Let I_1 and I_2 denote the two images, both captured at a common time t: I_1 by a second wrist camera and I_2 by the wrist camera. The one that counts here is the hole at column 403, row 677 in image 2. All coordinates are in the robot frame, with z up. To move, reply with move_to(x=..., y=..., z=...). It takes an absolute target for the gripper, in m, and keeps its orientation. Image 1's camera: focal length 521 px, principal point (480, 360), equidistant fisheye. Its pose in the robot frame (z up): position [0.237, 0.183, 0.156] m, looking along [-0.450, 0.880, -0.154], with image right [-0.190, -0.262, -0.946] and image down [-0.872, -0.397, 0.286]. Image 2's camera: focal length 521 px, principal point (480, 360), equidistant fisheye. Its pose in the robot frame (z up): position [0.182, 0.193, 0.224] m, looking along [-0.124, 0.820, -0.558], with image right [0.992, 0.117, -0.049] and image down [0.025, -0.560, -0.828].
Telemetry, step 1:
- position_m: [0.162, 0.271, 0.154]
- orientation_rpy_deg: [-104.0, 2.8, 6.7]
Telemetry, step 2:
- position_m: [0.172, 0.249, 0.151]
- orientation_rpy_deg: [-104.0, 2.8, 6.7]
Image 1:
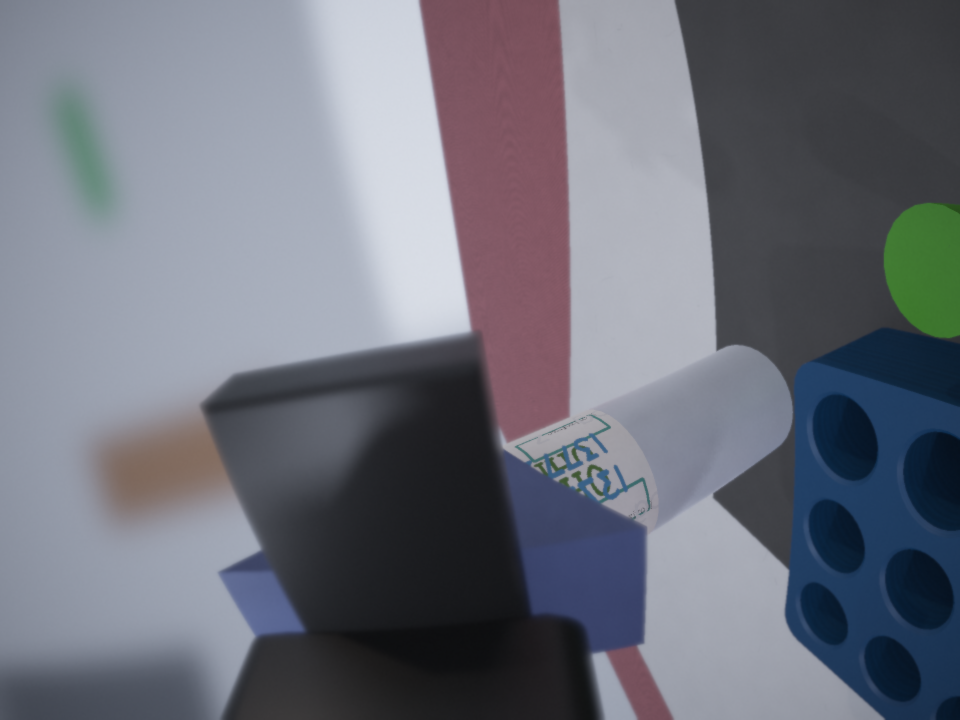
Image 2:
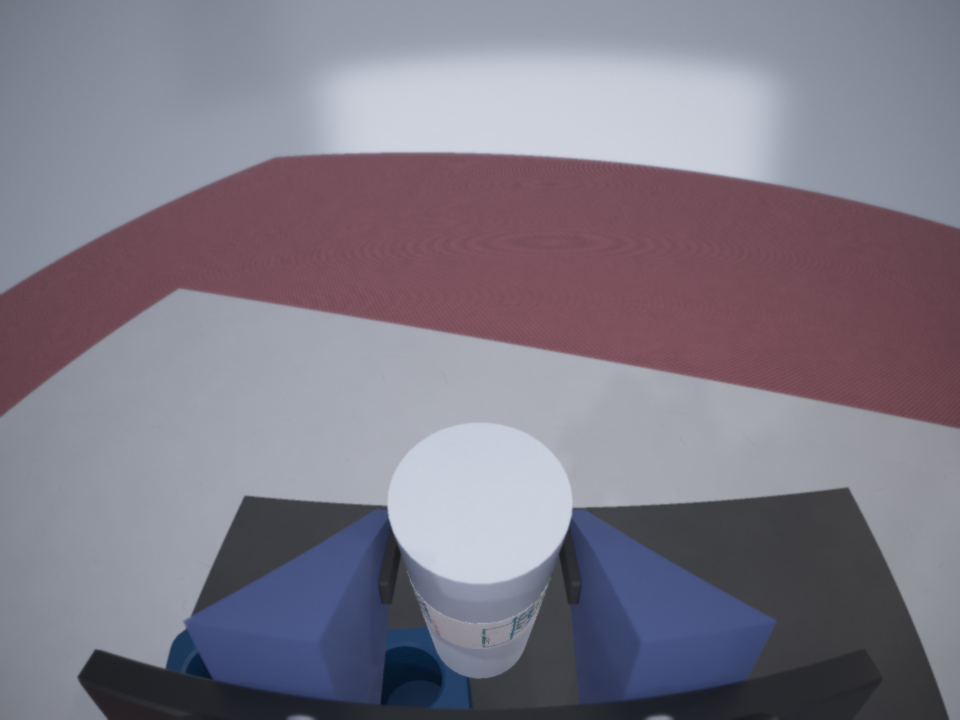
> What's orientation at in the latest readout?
[-104.0, 2.8, 6.7]
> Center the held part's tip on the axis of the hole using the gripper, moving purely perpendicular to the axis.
move_to(x=0.142, y=0.247, z=0.151)
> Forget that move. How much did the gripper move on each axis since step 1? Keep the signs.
[0.010, -0.022, -0.003]
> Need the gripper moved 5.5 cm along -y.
move_to(x=0.172, y=0.194, z=0.151)
